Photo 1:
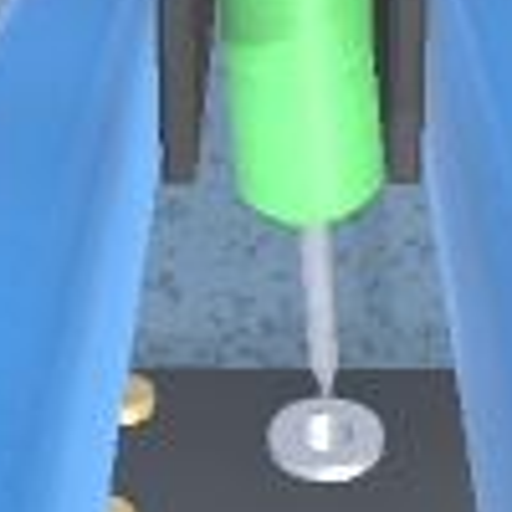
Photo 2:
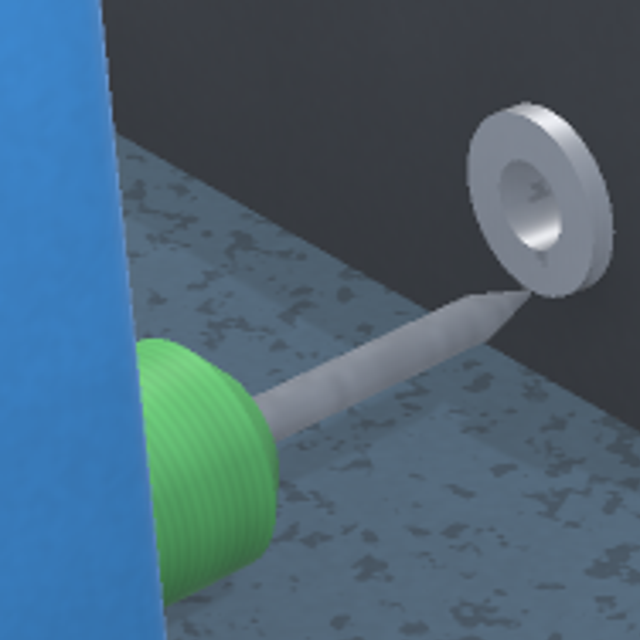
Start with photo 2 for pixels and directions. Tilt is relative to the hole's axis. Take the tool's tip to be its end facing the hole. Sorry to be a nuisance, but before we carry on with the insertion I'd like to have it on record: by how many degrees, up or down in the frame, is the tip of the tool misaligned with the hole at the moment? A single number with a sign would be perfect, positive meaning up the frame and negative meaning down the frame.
+3°
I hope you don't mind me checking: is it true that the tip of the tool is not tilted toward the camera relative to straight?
Yes
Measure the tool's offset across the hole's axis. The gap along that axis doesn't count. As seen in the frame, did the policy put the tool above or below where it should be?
Below
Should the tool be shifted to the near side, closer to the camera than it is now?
Yes
